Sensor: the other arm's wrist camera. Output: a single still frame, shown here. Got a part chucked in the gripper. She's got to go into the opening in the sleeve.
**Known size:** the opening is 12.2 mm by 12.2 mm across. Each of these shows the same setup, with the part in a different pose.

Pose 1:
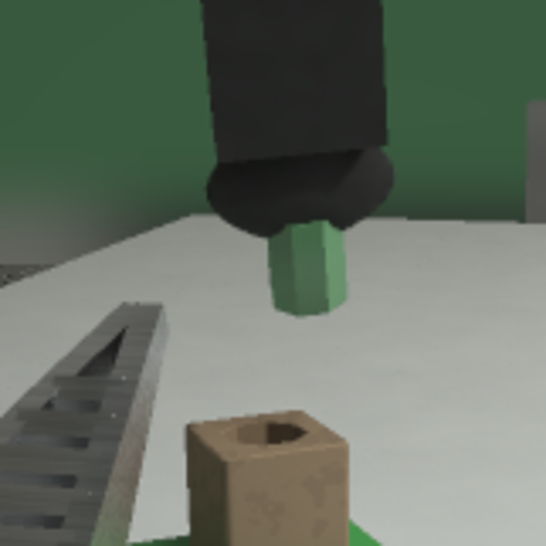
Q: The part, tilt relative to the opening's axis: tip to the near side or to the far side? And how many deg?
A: Far side, 16.2°
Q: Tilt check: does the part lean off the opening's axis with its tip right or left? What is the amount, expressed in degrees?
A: Right, 3.6°
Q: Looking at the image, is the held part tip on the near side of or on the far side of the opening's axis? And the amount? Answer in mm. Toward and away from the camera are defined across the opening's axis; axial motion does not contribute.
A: Near side, 3.5 mm
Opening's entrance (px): [264, 432]
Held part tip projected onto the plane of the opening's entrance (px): [311, 438]

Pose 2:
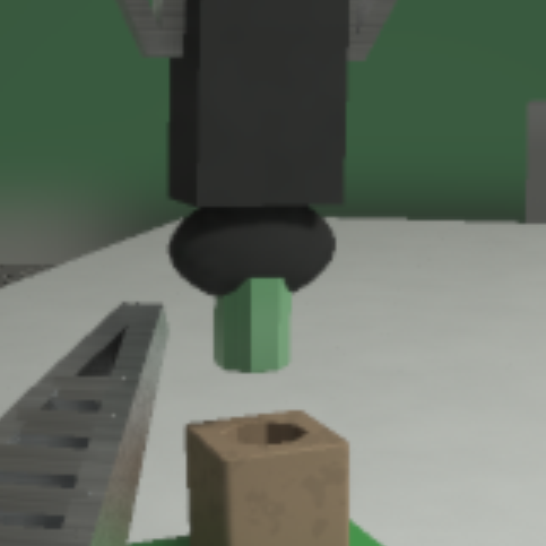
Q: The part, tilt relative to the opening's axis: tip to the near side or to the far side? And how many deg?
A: Near side, 0.6°
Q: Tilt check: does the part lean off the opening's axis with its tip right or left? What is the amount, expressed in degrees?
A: Left, 1.9°
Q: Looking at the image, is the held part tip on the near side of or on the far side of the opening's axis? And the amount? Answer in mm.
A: Far side, 4.2 mm
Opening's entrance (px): [264, 432]
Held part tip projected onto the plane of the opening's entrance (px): [253, 425]

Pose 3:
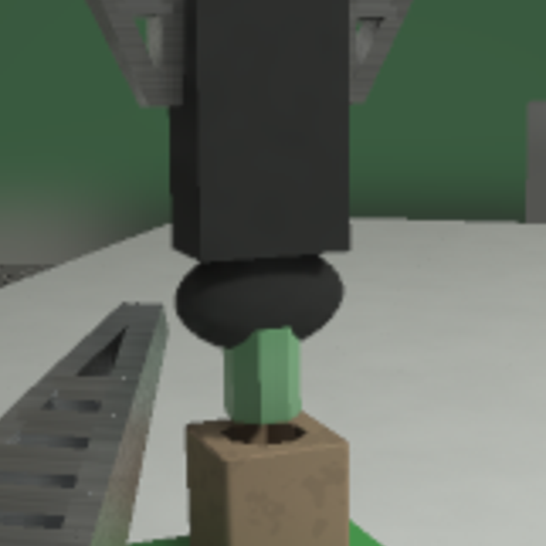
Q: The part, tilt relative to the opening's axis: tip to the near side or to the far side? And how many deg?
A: 0.0°
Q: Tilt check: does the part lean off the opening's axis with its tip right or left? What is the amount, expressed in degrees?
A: 0.0°
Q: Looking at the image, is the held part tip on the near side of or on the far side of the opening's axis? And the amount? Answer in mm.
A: Far side, 0.4 mm
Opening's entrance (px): [264, 432]
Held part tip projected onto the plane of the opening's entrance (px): [263, 431]

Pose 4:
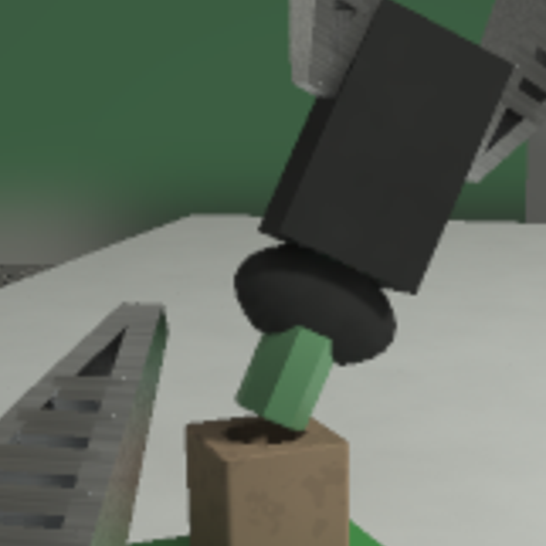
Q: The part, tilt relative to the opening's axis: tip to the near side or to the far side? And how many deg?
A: Near side, 12.2°
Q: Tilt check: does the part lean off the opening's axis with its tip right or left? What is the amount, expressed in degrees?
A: Left, 24.4°
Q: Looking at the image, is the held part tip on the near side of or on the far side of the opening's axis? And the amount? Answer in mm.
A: Near side, 2.4 mm
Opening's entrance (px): [264, 432]
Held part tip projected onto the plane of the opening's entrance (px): [268, 436]

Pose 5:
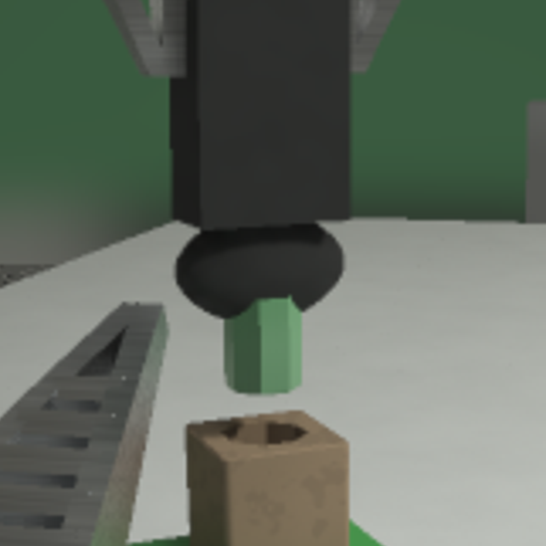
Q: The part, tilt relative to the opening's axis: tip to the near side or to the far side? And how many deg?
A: 0.0°
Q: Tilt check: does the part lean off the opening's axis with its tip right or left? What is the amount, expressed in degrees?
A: 0.0°
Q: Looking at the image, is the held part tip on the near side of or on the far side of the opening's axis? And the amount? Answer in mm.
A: 0.0 mm
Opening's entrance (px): [264, 432]
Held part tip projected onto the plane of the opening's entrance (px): [264, 432]

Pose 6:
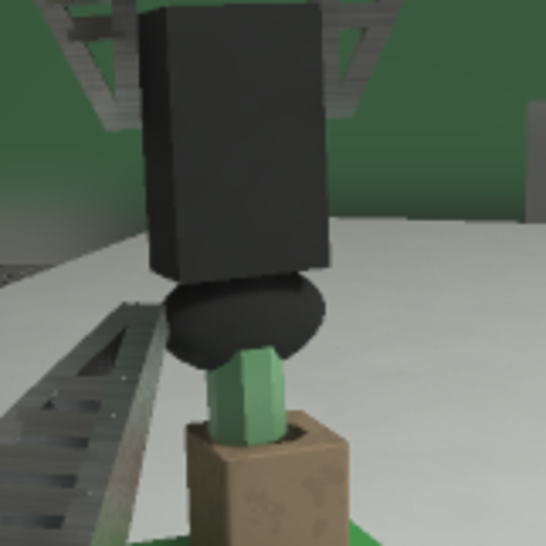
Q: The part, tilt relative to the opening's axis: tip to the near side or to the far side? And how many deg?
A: Near side, 0.8°
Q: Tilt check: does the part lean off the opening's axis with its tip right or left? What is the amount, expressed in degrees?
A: Right, 1.8°
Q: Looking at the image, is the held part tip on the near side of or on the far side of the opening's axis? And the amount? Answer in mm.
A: Near side, 2.8 mm
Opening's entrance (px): [264, 432]
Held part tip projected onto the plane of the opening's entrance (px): [248, 438]

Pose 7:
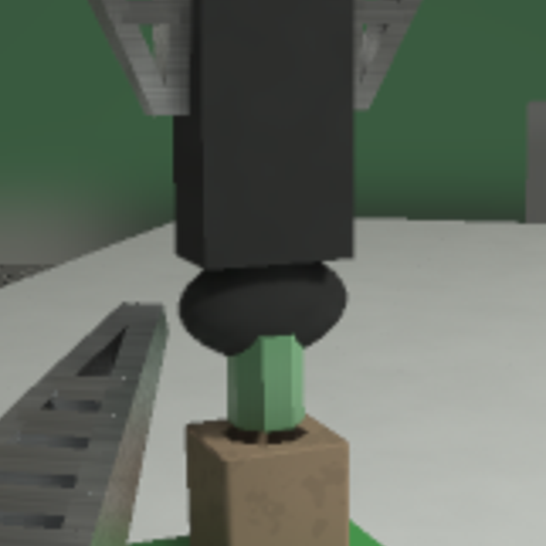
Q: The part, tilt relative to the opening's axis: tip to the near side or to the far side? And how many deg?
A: Far side, 0.1°
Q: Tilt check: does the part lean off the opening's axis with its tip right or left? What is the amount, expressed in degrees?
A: Left, 0.2°
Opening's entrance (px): [264, 432]
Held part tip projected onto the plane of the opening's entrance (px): [266, 432]

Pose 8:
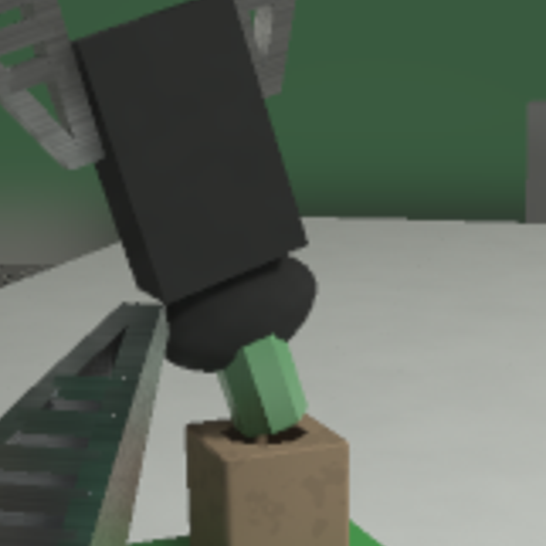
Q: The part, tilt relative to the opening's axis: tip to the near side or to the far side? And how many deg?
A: Far side, 5.8°
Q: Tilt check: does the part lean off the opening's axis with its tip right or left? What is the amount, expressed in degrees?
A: Right, 16.3°
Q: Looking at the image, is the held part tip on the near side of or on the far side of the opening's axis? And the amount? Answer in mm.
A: Far side, 0.8 mm
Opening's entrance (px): [264, 432]
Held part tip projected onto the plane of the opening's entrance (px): [272, 430]
